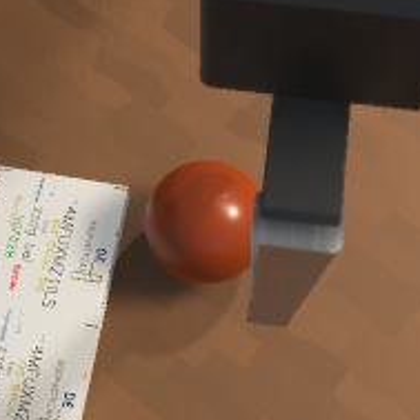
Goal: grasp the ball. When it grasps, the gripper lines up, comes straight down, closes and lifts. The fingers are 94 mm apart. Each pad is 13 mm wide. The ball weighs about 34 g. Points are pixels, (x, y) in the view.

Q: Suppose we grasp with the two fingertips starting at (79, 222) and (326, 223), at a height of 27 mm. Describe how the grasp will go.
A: It's held firmly, and lifts cleanly.
